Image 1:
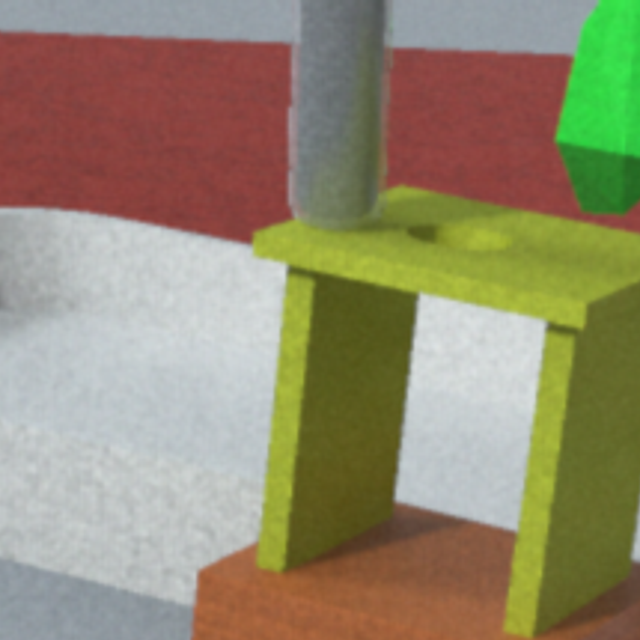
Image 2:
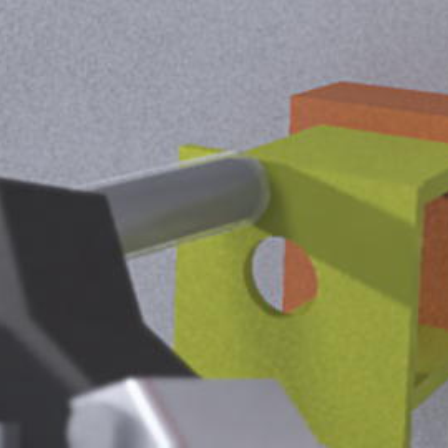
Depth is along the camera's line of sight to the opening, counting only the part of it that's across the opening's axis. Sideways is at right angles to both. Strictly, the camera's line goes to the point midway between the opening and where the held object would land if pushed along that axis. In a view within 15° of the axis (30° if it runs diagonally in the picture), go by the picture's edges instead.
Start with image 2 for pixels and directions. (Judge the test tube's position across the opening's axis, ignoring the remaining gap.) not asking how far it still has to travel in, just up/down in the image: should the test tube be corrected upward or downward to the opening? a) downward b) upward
a
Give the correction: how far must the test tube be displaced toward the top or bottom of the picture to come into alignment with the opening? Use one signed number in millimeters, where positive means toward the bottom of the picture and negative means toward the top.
+11.9 mm
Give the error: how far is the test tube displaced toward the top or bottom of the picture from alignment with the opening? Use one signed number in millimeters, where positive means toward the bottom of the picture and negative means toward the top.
-11.9 mm
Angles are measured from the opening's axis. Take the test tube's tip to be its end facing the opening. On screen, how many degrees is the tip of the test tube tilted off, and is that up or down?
5.3°, down
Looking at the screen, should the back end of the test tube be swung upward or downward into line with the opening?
downward
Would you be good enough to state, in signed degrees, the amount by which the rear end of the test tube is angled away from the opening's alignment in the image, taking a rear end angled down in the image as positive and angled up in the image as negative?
-5.3°
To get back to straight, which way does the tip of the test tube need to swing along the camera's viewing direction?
Away from the camera
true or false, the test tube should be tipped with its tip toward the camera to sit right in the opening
false
